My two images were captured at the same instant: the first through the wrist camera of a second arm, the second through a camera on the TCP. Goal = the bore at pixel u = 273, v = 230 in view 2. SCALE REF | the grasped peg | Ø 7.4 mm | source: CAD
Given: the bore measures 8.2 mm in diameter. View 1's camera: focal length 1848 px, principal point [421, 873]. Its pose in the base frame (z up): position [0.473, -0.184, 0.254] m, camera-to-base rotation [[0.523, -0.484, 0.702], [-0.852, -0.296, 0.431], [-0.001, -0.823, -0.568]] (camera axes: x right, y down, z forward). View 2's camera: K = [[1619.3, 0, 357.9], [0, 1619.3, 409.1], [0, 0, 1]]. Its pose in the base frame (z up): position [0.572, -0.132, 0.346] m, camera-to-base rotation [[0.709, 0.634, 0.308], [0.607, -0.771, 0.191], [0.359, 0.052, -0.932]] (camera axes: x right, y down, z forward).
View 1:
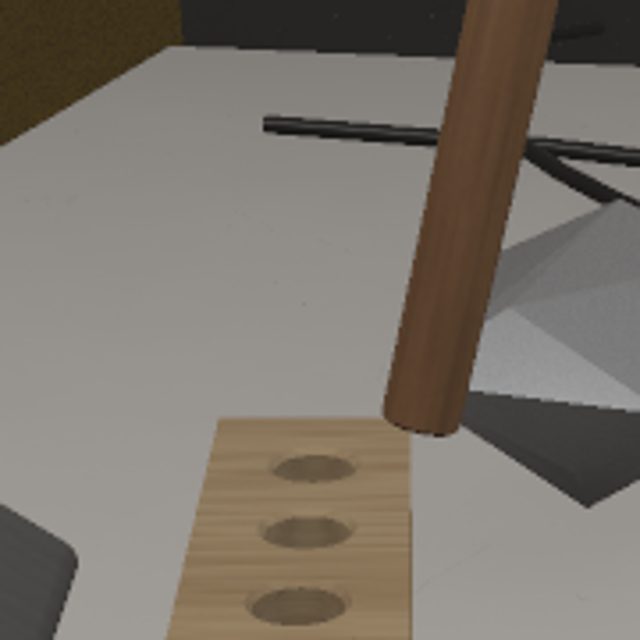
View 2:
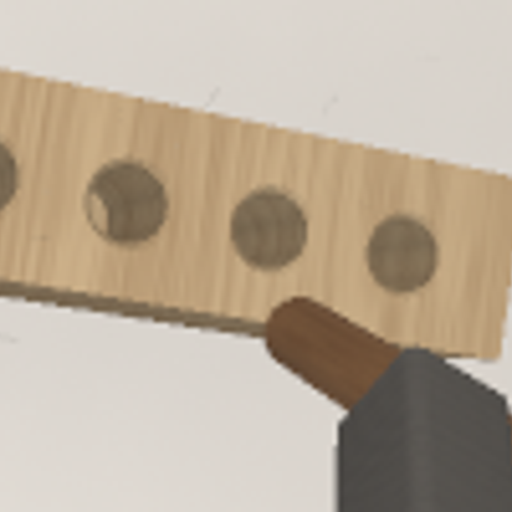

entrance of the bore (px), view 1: [307, 527]
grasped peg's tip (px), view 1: [419, 424]
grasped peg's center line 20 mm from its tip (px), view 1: [468, 202]
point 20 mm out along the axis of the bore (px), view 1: [298, 318]
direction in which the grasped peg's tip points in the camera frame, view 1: [-0.21, 0.85, 0.48]
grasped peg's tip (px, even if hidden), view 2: [296, 331]
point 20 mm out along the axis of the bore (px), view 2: [338, 219]
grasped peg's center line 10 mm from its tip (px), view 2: [334, 355]
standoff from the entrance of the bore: 9.9 mm
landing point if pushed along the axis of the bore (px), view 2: [266, 330]
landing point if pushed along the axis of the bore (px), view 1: [419, 523]

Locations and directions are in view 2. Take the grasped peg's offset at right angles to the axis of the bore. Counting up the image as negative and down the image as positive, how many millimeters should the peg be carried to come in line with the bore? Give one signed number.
-10.6 mm

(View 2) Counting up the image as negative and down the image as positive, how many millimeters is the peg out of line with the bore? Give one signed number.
+10.6 mm

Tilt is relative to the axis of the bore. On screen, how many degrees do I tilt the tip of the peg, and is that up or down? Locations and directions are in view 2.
13°, down

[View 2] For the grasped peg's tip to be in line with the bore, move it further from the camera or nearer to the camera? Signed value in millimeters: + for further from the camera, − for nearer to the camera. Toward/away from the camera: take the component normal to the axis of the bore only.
1.6

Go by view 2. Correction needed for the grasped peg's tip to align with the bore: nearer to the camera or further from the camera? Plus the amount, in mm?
1.6 mm further

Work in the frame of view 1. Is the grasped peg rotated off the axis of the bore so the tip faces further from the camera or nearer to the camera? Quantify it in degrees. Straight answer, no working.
5° nearer

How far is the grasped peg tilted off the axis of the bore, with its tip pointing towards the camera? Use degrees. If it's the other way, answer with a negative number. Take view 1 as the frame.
5
